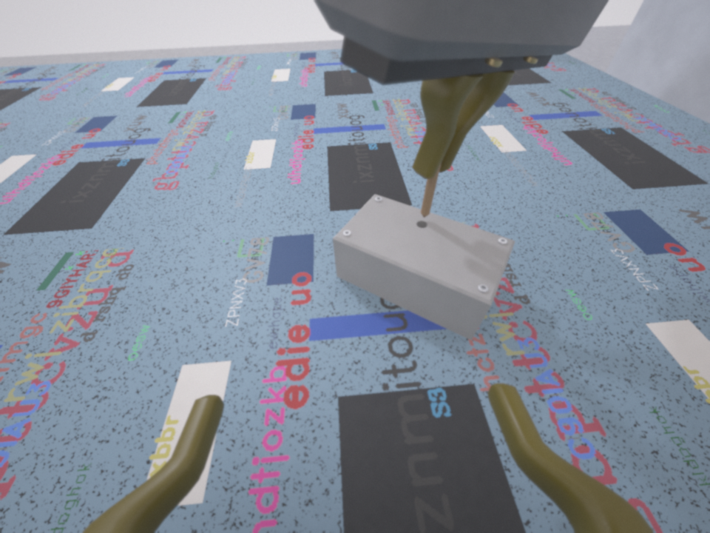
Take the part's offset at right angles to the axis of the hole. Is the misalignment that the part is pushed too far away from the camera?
Yes
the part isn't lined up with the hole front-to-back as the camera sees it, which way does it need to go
forward, toward the camera
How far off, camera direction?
3.9 mm too far from the camera.
